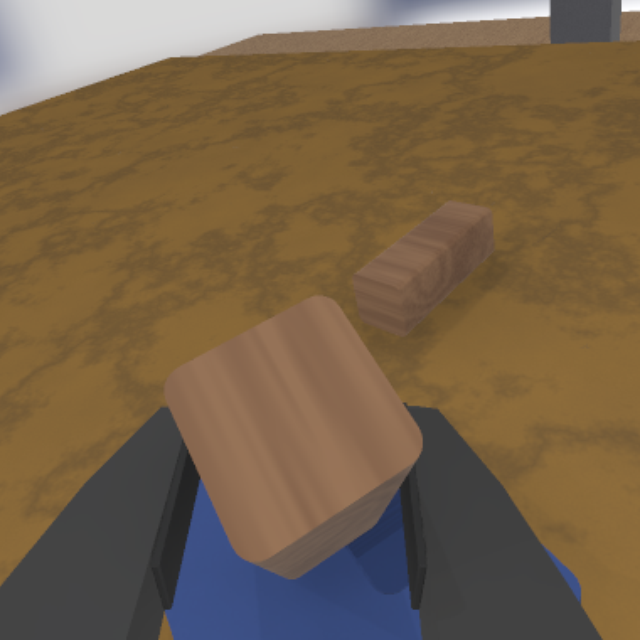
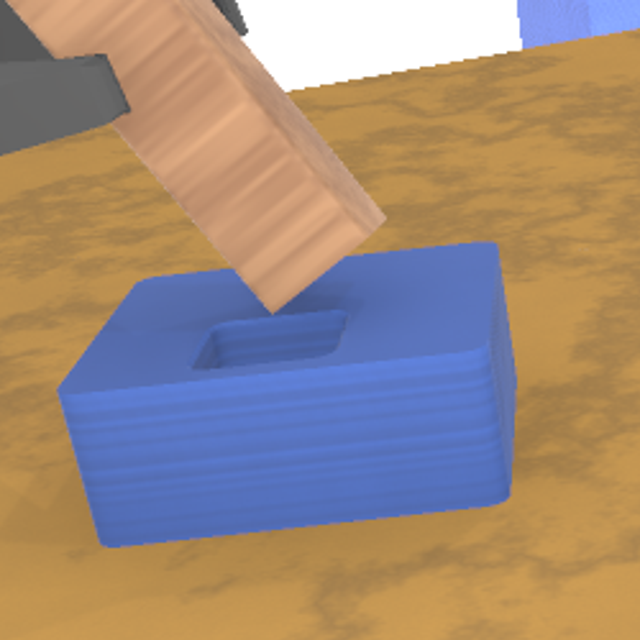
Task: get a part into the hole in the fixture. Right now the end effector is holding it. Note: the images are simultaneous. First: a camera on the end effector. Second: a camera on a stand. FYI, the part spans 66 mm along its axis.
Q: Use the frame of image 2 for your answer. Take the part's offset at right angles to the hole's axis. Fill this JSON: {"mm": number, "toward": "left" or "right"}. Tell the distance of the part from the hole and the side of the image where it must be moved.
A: {"mm": 12.6, "toward": "left"}
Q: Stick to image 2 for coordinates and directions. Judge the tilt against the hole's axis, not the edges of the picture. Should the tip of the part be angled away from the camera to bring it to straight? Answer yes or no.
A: yes
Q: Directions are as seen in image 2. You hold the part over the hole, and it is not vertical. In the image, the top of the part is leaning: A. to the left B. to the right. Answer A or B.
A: A
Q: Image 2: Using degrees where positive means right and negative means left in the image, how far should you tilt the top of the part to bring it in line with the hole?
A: 29°
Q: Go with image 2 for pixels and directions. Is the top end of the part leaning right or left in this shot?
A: Left.
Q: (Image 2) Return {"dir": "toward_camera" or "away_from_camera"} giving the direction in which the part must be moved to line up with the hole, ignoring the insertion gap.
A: {"dir": "toward_camera"}
